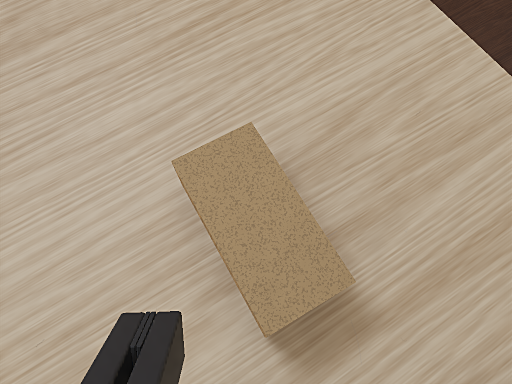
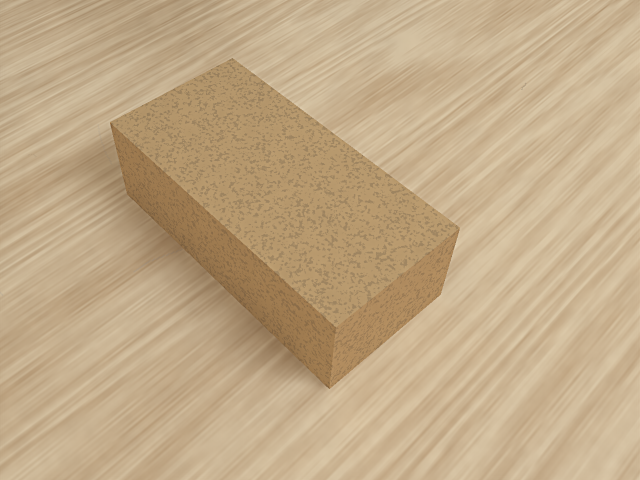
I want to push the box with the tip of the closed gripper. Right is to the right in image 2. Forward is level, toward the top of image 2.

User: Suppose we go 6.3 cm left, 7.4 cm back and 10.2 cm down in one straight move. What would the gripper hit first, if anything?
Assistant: The box
